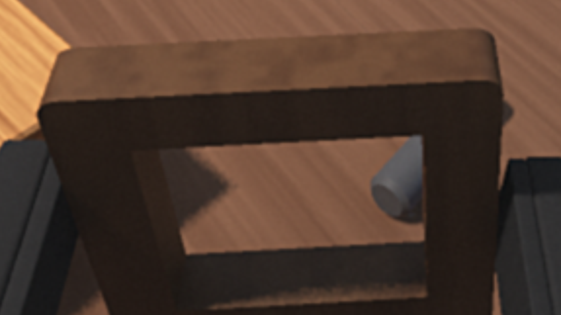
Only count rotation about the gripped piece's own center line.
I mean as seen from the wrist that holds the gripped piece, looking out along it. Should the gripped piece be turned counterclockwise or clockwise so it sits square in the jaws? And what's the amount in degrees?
Clockwise, 7.6 degrees
